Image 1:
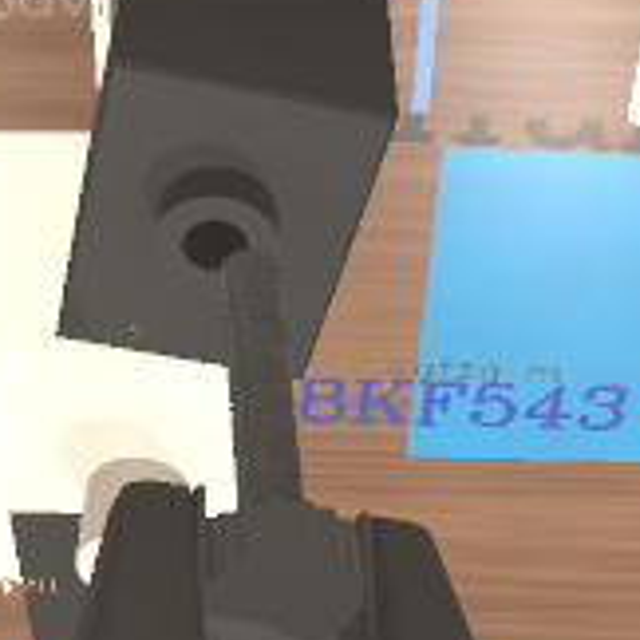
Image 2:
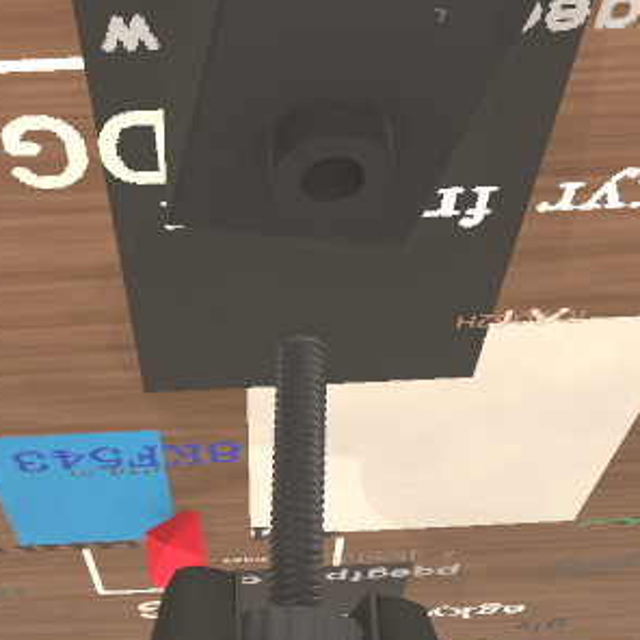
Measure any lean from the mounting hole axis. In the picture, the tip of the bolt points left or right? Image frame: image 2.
right
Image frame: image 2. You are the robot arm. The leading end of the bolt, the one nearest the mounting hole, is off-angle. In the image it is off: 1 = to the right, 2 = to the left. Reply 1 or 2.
1
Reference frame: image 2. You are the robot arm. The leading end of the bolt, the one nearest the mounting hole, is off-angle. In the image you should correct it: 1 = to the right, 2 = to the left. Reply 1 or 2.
2
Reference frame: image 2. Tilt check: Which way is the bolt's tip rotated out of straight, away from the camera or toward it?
The tip is rotated 2° away from the camera.
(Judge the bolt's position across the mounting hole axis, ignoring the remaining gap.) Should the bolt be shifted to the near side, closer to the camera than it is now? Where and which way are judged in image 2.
Yes
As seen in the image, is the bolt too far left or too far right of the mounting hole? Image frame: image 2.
Too far left
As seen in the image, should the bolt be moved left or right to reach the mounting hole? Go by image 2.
Right
